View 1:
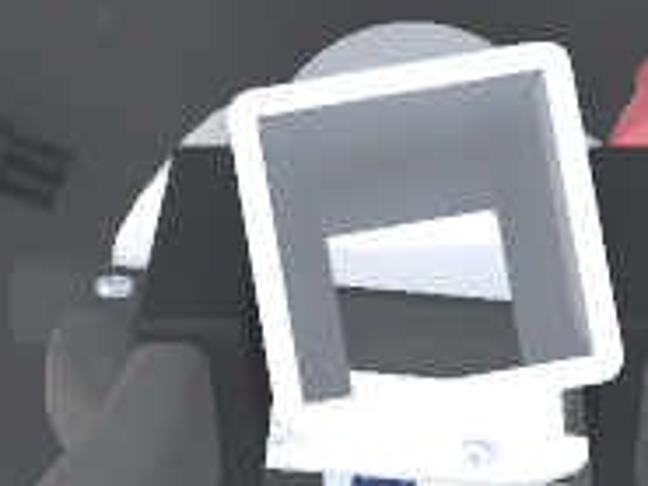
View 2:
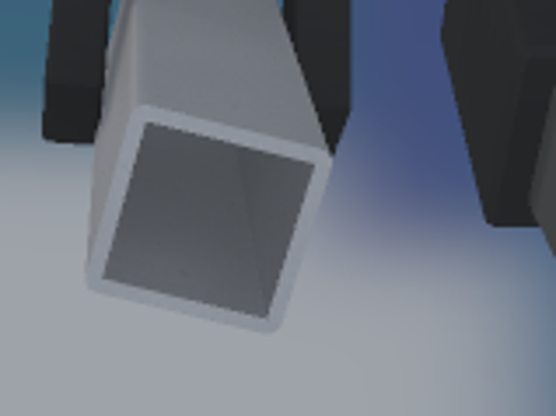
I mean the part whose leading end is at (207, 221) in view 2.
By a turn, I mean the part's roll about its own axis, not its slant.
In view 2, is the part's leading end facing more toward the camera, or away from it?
toward

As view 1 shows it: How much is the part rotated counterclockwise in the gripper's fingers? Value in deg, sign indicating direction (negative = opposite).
10

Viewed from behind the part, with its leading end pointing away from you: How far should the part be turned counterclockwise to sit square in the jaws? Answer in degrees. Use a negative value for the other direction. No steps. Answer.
-10
